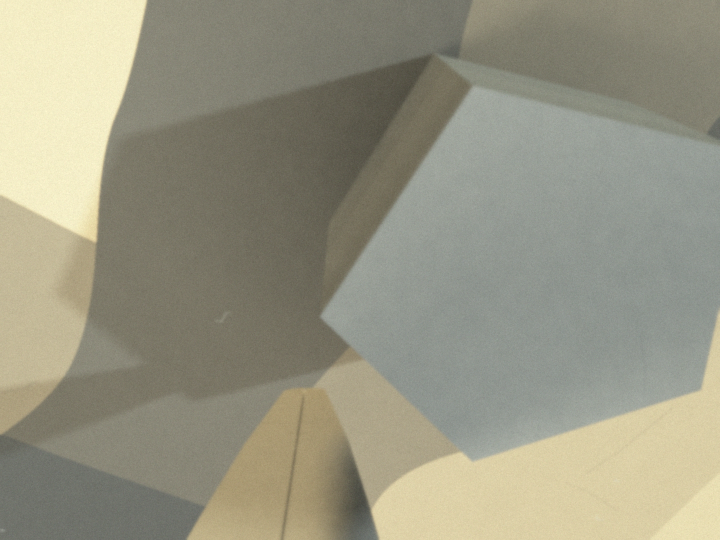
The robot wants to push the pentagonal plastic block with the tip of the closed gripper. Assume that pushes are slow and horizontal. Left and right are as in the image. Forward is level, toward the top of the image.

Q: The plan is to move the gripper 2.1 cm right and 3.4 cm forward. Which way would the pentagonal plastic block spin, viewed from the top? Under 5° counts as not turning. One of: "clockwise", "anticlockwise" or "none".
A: clockwise

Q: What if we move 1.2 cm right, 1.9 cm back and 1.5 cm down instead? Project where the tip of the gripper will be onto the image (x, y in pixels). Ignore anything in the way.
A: (372, 426)

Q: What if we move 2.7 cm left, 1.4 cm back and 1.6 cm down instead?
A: (185, 403)

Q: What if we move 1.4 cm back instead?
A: (309, 458)

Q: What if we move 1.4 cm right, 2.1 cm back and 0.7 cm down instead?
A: (382, 457)

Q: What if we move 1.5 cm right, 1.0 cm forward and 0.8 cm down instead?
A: (390, 326)
